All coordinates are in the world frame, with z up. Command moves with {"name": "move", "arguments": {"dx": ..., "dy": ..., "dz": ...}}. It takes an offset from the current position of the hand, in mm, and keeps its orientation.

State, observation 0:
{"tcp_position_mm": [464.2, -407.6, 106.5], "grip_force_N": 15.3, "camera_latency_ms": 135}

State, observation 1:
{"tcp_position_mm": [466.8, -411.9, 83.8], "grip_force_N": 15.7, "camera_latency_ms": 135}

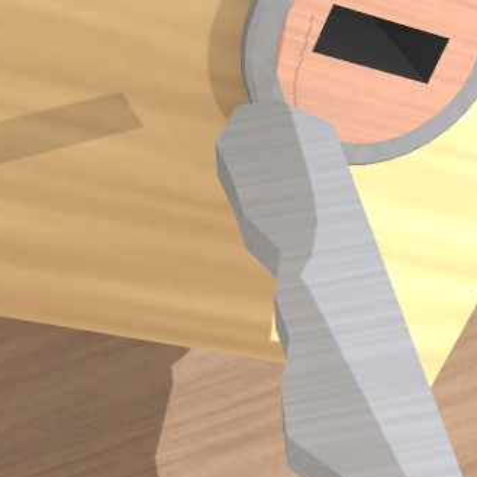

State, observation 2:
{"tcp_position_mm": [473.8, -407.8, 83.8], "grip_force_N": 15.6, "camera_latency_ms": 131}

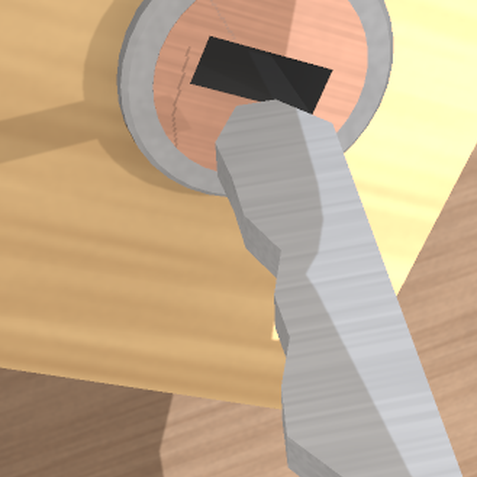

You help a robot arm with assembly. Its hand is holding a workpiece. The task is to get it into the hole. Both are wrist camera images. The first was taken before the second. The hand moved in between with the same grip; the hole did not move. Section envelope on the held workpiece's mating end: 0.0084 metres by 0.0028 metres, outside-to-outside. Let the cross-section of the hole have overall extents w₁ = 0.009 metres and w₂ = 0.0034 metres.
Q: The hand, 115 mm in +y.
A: {"name": "move", "arguments": {"dx": 0.0, "dy": 115.0, "dz": 0.0}}
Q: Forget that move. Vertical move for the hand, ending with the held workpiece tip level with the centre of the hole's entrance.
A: {"name": "move", "arguments": {"dx": 0.0, "dy": 0.0, "dz": -2.5}}
